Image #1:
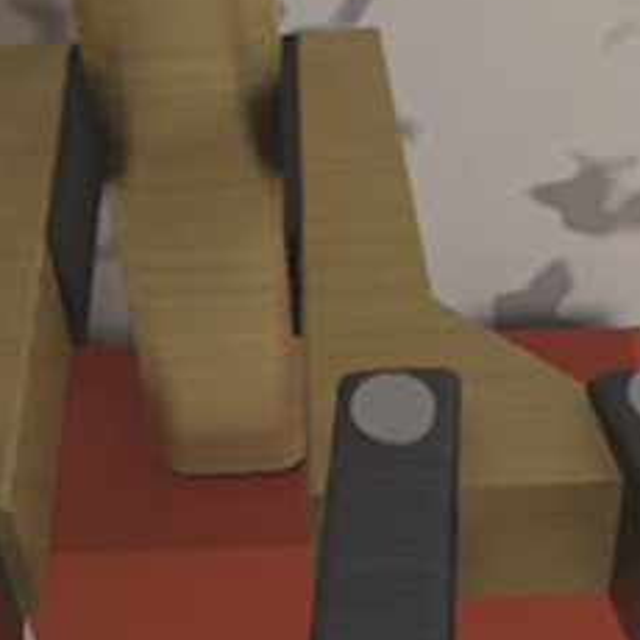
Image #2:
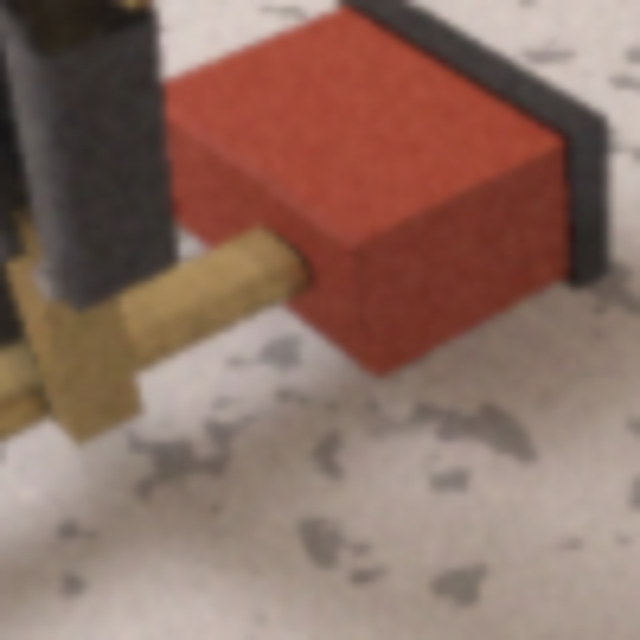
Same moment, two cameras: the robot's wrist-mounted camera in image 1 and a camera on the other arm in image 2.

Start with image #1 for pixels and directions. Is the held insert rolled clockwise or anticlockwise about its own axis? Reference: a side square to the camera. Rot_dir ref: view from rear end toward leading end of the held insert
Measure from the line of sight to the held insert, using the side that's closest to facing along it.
clockwise

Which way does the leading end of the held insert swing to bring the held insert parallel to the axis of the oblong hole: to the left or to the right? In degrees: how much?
0°

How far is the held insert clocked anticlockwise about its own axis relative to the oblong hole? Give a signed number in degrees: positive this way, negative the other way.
1

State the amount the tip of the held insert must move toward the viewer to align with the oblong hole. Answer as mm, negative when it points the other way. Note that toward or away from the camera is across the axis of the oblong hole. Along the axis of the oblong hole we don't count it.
-0.8

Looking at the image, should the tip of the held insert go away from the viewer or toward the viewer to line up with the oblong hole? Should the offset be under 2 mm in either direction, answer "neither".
neither
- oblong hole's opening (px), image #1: (235, 442)
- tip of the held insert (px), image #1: (233, 438)
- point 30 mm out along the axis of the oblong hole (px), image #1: (204, 207)
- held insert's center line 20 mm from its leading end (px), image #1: (213, 288)
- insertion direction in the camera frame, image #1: [0.05, 0.72, 0.69]
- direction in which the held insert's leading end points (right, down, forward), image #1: [0.05, 0.72, 0.69]
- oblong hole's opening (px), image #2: (290, 260)
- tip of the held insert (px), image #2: (281, 260)
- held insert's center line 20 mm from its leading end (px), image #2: (169, 314)
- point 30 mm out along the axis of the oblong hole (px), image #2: (120, 343)
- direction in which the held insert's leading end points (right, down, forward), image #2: [0.73, -0.49, 0.48]
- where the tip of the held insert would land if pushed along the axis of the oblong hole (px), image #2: (289, 255)
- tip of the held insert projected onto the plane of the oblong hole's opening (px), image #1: (234, 449)
